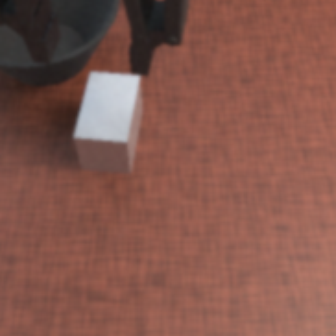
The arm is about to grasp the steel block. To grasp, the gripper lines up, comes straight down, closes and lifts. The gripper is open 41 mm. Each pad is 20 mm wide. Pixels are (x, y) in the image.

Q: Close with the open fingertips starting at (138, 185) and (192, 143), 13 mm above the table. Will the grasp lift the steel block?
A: No.
